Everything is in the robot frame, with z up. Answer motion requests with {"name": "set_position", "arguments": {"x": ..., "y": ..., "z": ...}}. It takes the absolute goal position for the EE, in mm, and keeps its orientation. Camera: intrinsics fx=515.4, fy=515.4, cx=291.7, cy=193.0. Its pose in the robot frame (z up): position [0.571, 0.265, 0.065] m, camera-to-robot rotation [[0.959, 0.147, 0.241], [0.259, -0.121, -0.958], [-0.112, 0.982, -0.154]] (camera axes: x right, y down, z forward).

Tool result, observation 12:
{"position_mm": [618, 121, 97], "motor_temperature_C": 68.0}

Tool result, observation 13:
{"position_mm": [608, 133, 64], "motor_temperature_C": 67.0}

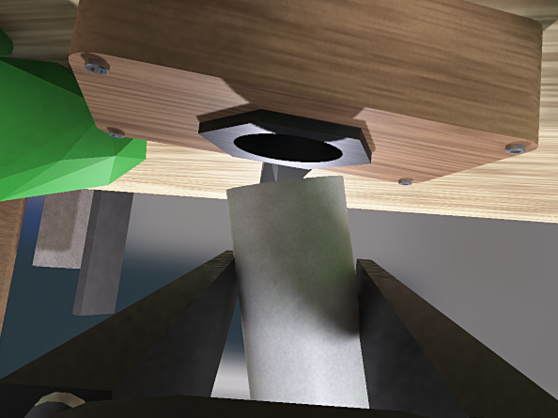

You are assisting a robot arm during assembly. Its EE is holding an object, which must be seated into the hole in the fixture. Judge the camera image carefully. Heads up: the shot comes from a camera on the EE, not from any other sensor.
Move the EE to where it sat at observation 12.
{"name": "set_position", "arguments": {"x": 618, "y": 121, "z": 97}}
